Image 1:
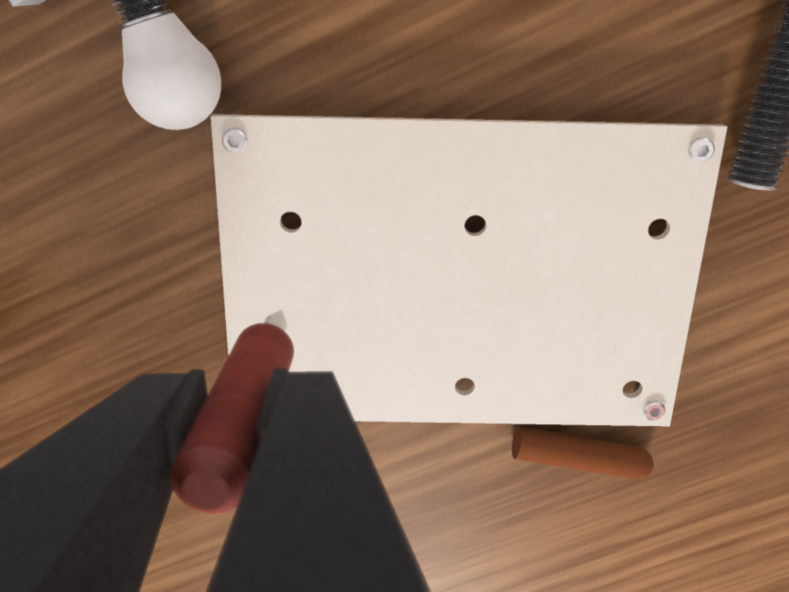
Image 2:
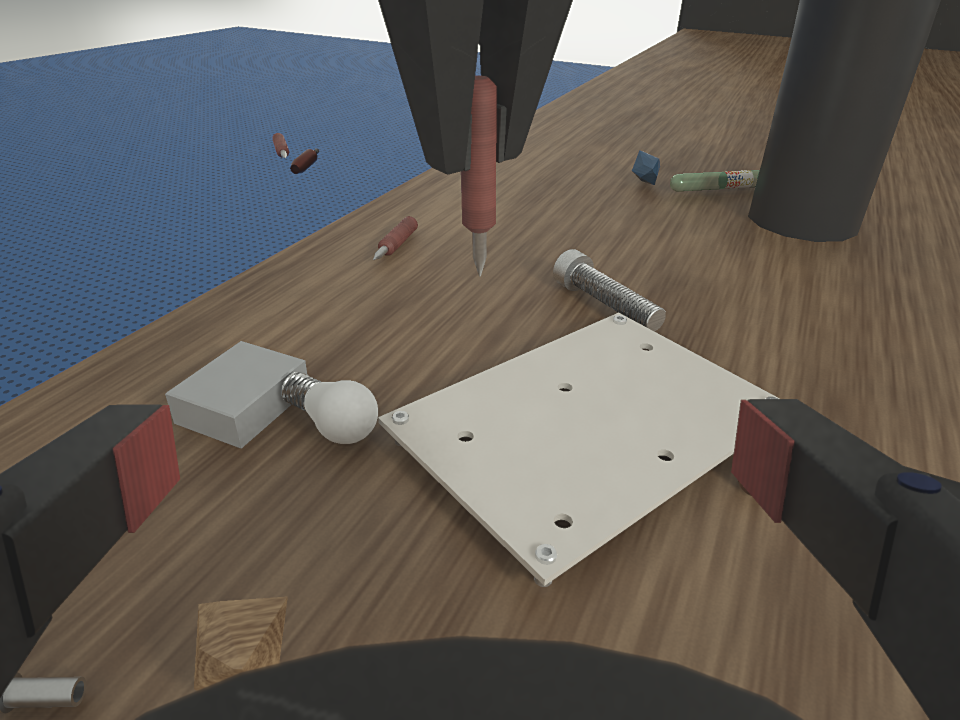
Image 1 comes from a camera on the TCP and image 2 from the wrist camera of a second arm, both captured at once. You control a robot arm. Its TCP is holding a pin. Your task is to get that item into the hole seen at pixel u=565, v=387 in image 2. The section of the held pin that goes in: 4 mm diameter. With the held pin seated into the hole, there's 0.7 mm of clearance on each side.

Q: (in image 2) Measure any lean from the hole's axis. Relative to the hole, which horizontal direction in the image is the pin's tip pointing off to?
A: Right
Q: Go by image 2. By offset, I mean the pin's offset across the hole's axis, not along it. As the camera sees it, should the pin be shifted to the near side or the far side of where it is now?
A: the far side
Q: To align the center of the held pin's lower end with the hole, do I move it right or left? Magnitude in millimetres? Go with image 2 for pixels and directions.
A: Right, 30 mm
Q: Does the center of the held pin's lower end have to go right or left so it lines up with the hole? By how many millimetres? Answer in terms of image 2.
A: Right, 30 mm
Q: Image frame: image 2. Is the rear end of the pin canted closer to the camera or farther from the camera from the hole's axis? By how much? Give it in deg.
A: Farther, 0.3°
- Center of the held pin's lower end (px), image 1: [281, 311]
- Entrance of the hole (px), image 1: [475, 225]
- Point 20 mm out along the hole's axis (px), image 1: [484, 252]
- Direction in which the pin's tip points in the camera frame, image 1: [0.02, -0.36, 0.93]
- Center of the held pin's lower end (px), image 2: [479, 275]
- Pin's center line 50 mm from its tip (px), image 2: [477, 91]
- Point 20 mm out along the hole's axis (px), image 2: [570, 341]
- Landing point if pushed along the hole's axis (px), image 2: [475, 427]
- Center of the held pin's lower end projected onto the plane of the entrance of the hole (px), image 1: [312, 217]
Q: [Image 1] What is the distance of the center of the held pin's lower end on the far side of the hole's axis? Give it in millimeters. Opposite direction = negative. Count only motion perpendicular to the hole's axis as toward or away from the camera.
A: -2
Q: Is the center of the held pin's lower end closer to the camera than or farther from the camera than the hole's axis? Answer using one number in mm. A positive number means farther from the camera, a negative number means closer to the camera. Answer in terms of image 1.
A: -2
